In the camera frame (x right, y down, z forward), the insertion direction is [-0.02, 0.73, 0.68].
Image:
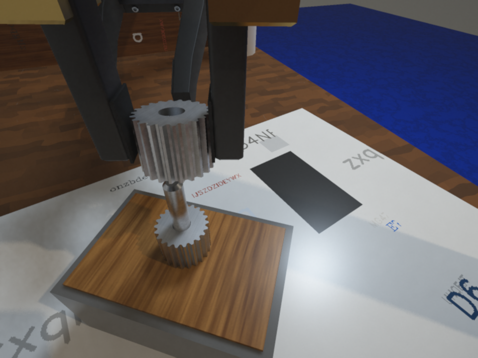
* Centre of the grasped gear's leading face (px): (179, 164)
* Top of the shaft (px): (172, 181)
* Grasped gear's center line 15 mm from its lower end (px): (174, 129)
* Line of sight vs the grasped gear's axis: 61°
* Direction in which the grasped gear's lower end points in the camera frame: [0.00, 0.83, 0.55]
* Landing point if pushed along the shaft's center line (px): (183, 186)
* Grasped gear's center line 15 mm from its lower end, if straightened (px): (173, 132)
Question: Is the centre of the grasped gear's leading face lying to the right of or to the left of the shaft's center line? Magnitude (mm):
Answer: 4.4 mm right
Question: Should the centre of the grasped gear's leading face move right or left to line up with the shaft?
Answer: Left
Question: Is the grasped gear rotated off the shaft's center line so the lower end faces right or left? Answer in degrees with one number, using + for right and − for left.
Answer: -2
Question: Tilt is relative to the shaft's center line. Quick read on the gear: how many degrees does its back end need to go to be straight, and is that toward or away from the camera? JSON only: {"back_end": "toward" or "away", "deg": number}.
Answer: {"back_end": "toward", "deg": 10}
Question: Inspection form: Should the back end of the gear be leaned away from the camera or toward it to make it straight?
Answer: The back end should be leaned 10° toward the camera.
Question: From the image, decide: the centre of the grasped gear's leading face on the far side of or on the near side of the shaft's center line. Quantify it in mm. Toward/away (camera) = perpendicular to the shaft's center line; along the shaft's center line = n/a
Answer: 4.5 mm to the near side
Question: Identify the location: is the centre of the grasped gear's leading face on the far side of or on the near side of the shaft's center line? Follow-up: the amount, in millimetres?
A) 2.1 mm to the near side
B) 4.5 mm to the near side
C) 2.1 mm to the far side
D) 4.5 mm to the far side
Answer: B
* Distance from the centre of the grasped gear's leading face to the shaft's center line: 6.3 mm
